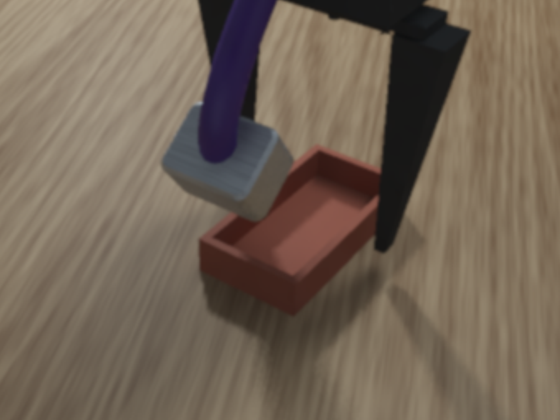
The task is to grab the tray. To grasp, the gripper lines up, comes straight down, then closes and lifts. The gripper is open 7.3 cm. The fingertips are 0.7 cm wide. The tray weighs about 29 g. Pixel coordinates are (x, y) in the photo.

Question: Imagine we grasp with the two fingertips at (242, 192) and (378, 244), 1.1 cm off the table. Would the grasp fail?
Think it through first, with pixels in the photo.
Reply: Way in: clear.
The fingers overlap it by 0.7 cm from their tips.
Width at the pads: 5.1 cm
Once gripped, the pads press on it head-on.
Weight: about 29 g
Center of mass: (305, 227), 0.1 cm horizontally from the middle of where it's gripped
The pads can hold that.
Answer: No
